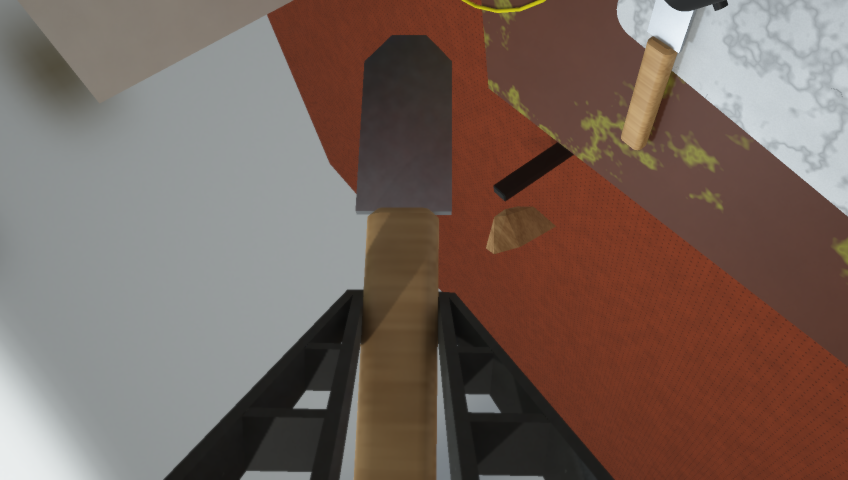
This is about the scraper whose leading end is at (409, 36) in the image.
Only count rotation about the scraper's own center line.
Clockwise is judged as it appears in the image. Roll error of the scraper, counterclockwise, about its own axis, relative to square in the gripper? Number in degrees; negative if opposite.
4.0

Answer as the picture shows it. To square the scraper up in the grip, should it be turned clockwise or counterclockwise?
Clockwise

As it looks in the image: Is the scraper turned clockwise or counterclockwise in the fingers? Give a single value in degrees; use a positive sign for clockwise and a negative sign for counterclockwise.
-4.0

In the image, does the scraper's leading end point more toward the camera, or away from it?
Away

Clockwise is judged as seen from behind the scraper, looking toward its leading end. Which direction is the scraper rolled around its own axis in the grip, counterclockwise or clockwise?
Counterclockwise
